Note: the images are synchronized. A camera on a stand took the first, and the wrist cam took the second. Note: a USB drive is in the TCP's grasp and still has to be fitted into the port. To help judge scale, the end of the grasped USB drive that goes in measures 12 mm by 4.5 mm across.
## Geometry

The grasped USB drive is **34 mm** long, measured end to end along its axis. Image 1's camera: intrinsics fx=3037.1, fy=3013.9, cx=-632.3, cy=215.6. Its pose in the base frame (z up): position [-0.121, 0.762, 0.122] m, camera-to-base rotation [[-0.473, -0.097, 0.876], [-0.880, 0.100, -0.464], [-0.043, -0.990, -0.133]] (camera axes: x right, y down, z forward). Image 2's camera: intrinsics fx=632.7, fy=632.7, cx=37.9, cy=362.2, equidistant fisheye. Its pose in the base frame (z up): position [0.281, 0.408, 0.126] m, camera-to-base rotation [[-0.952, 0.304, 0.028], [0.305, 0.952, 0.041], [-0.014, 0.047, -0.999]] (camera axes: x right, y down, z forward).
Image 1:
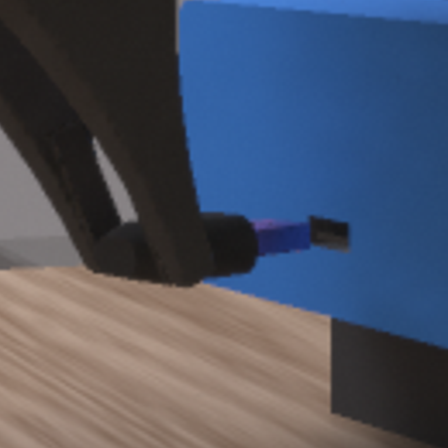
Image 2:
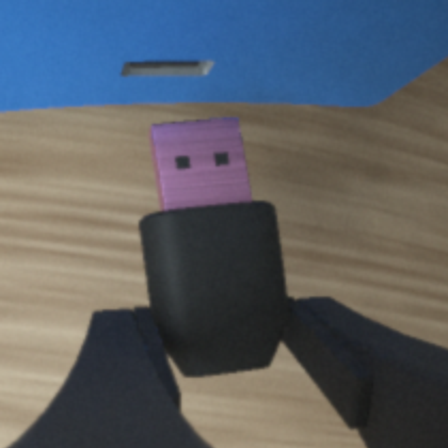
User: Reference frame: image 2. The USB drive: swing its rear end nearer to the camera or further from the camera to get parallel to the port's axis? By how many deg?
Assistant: 3° nearer

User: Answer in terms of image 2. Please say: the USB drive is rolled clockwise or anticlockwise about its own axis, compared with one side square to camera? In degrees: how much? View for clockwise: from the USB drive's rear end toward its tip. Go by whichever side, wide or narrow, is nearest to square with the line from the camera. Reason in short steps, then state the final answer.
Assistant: Across its tip, its midline runs from (148, 128) to (234, 120)
Square to the camera, that would run from (148, 130) to (235, 118)
So it's rolled about 13° clockwise
So: 13° clockwise

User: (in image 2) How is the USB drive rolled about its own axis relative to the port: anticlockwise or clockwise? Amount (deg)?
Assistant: 3° anticlockwise

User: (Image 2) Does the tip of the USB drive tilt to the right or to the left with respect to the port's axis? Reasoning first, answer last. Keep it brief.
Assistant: Tip at (192, 124)
30 mm back along its center line: (224, 344)
If it were straight, that would be at (213, 345)
The difference has a component of 11.1 px to the right
At about 7.48 px/mm, that's 11.1 / 7.48 = 1.5 mm
Its rear end leans asin(1.5 / 30) = 3° that way, so its tip points to the left
So: left

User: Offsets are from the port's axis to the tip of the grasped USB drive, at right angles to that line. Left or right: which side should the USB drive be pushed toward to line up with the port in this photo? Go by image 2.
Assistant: left

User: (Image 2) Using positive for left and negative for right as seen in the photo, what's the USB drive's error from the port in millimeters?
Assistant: -2.4 mm

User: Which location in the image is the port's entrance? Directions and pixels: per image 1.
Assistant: (328, 233)

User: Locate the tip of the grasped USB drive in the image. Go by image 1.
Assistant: (289, 234)

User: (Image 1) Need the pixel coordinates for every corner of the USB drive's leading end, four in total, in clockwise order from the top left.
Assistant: (267, 218), (310, 223), (311, 249), (269, 244)

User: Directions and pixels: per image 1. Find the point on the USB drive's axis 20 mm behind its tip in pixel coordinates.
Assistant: (186, 247)

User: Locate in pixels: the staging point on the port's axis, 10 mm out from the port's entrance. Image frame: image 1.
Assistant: (276, 238)

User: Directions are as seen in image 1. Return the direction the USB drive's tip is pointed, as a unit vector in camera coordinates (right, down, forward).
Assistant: [0.95, -0.11, 0.30]

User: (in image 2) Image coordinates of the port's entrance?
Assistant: (167, 68)

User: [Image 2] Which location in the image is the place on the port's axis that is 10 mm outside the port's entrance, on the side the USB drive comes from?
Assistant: (175, 134)

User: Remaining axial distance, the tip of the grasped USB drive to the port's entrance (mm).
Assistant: 8.8 mm

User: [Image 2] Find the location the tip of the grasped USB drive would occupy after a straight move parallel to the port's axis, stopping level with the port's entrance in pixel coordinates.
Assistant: (184, 65)

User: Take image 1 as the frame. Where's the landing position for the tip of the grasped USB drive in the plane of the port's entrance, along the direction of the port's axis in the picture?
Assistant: (335, 230)
